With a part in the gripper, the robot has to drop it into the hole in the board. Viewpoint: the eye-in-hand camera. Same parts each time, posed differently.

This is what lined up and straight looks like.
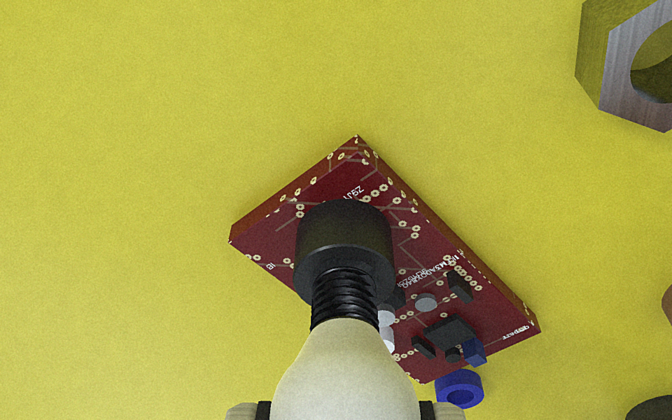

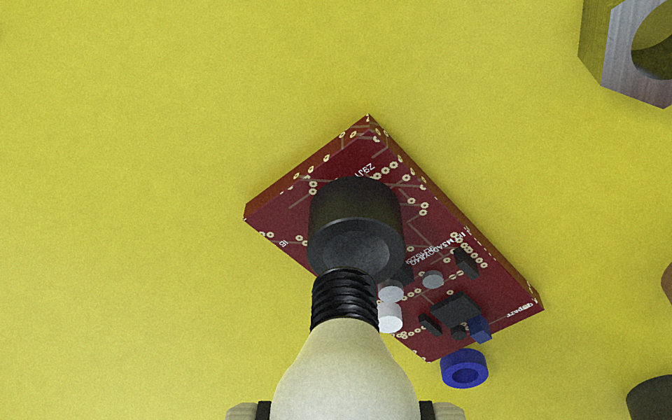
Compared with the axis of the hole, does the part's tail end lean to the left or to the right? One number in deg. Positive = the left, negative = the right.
0
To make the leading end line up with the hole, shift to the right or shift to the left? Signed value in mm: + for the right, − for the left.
+2.7
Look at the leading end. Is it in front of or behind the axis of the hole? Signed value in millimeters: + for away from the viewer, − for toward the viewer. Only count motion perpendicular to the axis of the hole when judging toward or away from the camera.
+1.0
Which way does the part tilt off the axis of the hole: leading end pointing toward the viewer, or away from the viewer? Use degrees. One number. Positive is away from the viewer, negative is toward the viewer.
0
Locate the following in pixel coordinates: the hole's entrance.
(356, 255)
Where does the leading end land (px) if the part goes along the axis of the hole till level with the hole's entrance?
(344, 258)
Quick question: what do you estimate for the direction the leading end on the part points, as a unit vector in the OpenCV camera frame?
[0.01, -0.64, 0.77]

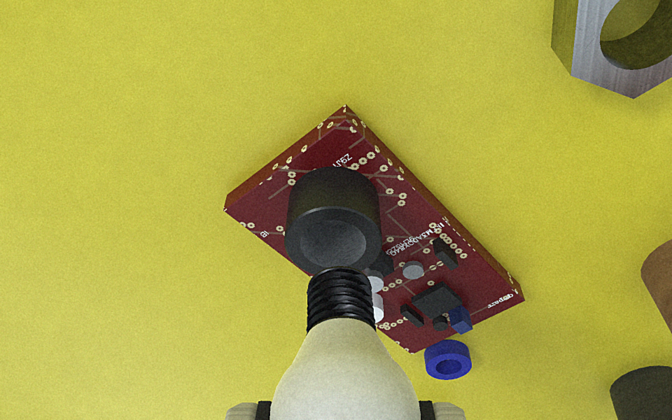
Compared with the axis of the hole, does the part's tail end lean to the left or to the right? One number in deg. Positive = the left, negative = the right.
-2
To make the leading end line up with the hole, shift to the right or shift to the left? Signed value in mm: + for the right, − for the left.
-1.4
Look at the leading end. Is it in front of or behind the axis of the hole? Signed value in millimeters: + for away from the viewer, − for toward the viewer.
+1.8
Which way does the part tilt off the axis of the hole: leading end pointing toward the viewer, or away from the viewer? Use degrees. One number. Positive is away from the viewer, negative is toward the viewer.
0
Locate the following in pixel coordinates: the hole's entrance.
(333, 245)
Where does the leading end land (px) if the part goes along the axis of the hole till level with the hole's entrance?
(339, 250)
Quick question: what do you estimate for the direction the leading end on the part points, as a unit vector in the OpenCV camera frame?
[-0.03, -0.64, 0.76]

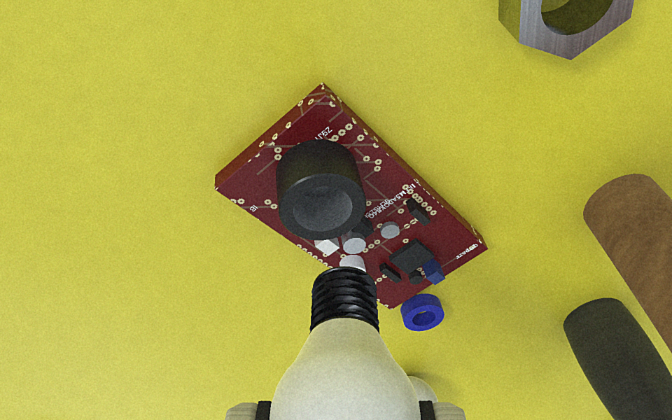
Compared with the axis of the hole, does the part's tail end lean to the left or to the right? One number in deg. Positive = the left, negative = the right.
+8
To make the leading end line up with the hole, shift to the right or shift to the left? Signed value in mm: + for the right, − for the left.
-1.7
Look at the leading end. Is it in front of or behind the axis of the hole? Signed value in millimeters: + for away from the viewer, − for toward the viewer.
-1.2
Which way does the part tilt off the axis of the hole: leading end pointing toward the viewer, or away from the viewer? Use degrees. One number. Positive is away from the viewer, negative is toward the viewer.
+2
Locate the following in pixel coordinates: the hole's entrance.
(323, 209)
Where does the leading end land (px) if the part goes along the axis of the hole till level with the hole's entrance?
(329, 205)
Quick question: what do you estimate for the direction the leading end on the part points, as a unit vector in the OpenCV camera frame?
[0.01, -0.64, 0.77]

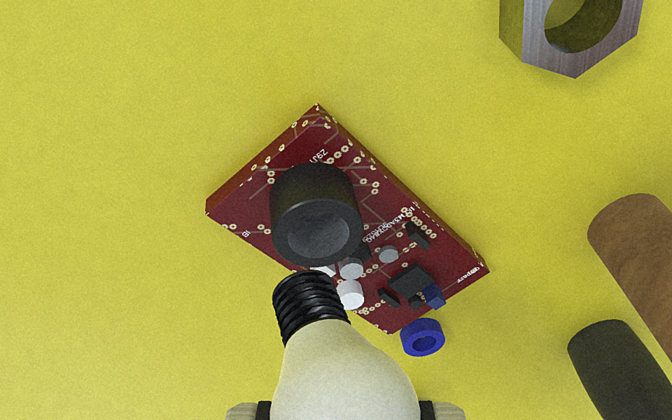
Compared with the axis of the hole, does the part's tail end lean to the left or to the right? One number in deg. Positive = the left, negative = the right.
-9
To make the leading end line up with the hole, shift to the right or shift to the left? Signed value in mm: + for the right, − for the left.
+5.4
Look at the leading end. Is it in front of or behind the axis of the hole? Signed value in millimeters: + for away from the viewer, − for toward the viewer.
-1.8
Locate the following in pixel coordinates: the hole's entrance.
(318, 235)
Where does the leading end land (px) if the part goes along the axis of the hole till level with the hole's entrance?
(295, 233)
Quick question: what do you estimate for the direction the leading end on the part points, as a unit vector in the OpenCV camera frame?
[-0.29, -0.61, 0.74]

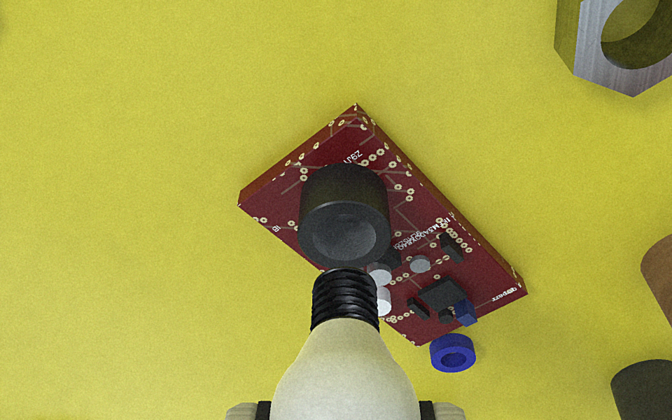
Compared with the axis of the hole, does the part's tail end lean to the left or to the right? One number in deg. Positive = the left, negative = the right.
0
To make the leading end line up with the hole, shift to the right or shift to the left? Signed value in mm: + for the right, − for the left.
0.0
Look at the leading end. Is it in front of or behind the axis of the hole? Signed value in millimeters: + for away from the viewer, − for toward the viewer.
-0.1
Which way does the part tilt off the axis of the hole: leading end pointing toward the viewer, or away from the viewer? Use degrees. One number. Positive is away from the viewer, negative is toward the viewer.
0
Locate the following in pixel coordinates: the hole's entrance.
(344, 238)
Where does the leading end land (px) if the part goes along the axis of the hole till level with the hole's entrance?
(344, 237)
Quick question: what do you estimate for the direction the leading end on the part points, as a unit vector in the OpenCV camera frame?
[0.01, -0.64, 0.77]

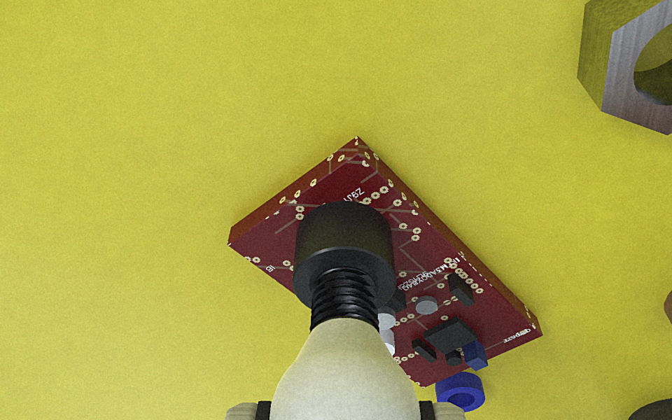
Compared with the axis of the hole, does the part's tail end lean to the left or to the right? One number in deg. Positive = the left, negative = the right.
0
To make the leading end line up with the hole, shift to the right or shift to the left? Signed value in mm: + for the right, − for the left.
0.0
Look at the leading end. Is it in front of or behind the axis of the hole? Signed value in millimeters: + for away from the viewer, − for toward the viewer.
+0.3
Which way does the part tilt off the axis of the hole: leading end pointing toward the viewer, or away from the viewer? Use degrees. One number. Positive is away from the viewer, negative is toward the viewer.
0
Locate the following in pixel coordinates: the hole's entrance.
(344, 285)
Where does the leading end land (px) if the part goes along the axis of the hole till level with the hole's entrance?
(344, 286)
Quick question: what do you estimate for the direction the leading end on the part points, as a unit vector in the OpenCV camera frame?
[0.01, -0.64, 0.77]
